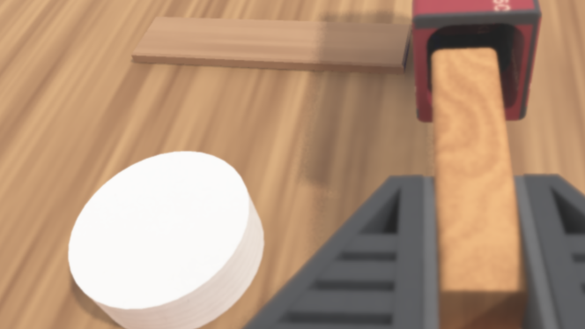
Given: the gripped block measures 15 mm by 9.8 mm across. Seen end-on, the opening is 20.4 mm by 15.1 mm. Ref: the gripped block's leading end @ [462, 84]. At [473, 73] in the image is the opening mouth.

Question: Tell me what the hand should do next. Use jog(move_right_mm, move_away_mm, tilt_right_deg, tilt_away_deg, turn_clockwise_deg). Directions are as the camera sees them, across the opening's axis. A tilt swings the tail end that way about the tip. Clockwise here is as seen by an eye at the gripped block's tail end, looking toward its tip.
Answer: jog(1.8, 0.0, 0, 0, 0)
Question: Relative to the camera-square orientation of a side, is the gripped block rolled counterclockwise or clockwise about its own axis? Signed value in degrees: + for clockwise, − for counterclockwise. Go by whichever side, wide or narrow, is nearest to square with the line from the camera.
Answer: 4
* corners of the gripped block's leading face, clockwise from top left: [431, 50], [496, 48], [490, 115], [432, 116]
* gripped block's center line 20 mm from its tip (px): [470, 186]
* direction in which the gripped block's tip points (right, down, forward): [0.06, -0.75, 0.66]
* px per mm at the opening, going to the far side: 4.4
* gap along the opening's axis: 2 mm
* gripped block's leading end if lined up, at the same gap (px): [474, 83]
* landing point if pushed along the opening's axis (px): [462, 74]
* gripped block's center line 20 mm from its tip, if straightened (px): [470, 186]
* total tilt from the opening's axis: 0°
